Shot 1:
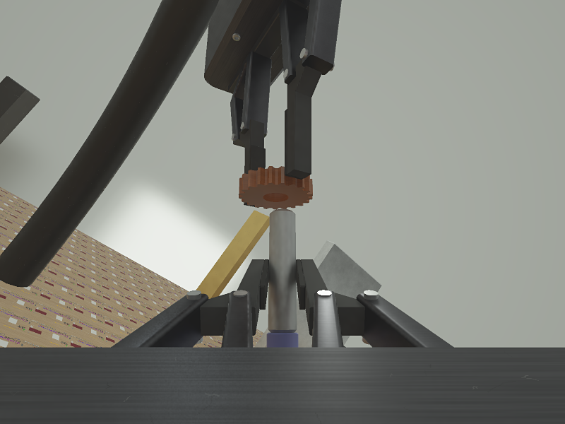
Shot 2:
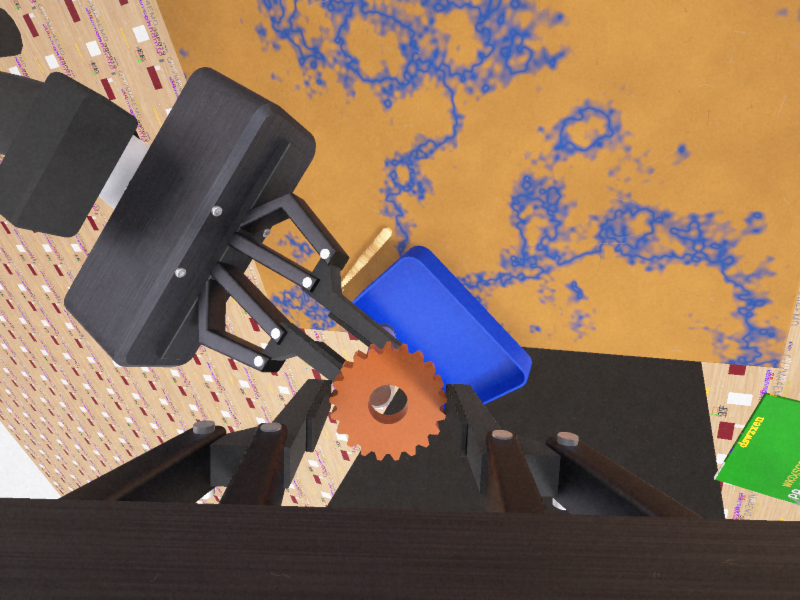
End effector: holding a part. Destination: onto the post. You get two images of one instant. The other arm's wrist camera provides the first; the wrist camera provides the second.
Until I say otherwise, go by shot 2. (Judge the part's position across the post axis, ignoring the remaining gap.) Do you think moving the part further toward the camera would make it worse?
Yes
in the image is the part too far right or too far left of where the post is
too far right
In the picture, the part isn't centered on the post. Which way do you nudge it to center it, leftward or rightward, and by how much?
Leftward, 4.3 mm
